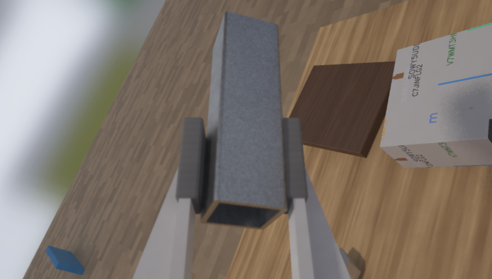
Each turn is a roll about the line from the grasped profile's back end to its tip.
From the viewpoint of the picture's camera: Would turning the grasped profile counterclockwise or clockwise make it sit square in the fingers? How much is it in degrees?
counterclockwise, 17 degrees

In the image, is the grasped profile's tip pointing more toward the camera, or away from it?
away
